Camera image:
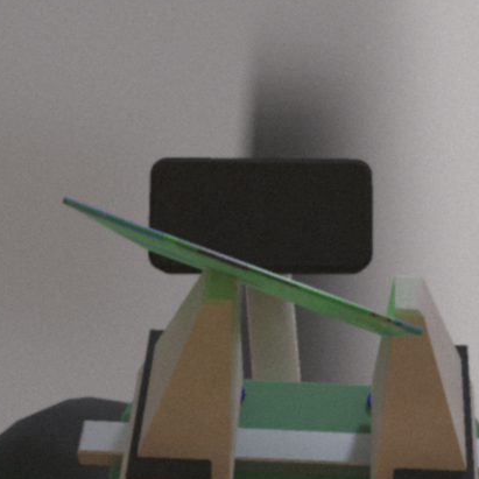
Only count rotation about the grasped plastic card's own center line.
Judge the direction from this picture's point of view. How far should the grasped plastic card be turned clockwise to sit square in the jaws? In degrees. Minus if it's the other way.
-17
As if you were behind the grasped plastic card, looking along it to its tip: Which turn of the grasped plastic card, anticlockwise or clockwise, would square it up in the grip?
clockwise
